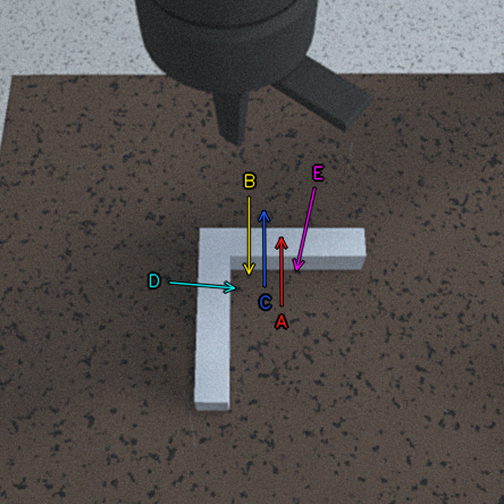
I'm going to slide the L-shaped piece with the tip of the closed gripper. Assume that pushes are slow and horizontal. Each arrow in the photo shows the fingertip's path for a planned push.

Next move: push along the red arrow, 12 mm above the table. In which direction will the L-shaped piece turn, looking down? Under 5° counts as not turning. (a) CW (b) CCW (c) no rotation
b
